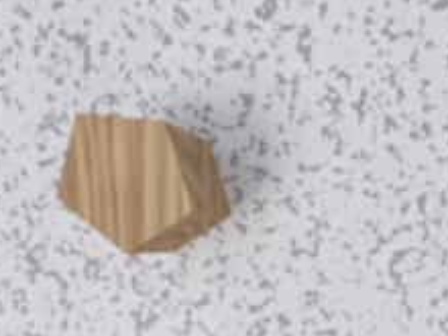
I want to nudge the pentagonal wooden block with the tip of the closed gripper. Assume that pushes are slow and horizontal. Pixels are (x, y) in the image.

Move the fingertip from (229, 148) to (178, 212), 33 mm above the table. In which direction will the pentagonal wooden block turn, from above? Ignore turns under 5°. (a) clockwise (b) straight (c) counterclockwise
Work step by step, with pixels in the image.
In the image, it goes mostly down.
The center of mass is at (151, 186). Projected to the push's height, it's at (137, 183).
The push's line passes right of the center of mass.
Pushing down, right of the center of mass, turns it clockwise.
Answer: a
